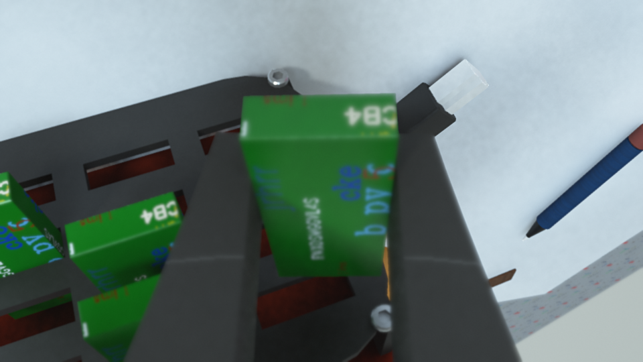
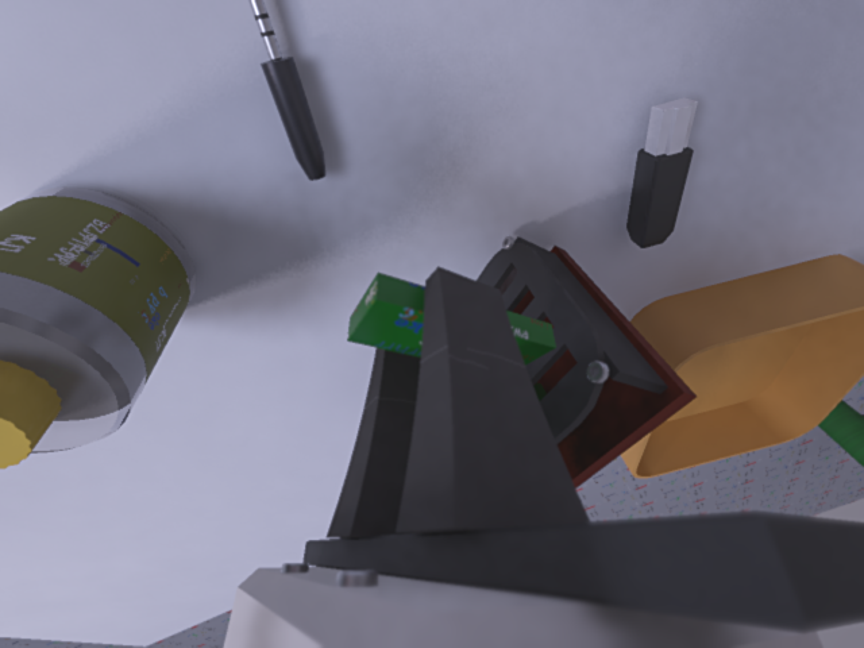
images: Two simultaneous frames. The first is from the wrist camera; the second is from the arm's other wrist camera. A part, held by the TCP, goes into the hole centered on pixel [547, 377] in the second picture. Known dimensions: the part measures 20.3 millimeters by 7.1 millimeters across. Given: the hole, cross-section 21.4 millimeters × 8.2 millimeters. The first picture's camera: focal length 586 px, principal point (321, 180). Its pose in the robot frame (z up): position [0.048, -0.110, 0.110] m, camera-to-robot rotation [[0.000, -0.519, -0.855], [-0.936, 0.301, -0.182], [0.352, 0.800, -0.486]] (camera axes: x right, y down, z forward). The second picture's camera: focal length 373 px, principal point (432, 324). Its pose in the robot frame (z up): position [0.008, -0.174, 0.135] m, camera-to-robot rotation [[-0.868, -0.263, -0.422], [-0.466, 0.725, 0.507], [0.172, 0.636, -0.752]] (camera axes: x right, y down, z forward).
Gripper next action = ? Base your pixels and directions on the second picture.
Swing the part's tail end 2.2° up in the image, pivoting on its leading end. Roll it 21.1° counterclockwise, as seen from its tail end. Move the part 0.0056 m down in the image and 0.0031 m away from the camera. Then push it straight in.

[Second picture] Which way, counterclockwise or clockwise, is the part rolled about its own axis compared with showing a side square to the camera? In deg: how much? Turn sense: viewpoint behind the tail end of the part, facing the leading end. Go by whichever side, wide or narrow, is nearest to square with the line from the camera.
33.5° counterclockwise
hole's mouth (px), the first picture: (303, 295)
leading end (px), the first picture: (329, 260)
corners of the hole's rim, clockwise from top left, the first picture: (250, 295), (342, 263), (355, 295), (262, 329)
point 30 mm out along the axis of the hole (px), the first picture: (298, 234)
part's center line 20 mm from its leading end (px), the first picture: (326, 215)
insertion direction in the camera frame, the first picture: [0.00, 0.52, 0.85]
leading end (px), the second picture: (528, 351)
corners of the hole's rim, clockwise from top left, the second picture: (564, 343), (577, 363), (531, 409), (522, 389)
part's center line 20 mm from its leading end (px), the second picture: (468, 336)
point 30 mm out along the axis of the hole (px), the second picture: (465, 354)
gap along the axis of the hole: 0.0122 m
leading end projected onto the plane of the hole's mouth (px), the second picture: (560, 361)
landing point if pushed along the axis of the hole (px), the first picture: (329, 282)

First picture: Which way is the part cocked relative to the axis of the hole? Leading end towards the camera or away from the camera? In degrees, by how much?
0.9° away

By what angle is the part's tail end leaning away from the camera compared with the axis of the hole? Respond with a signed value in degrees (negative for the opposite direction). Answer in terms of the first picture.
-0.9
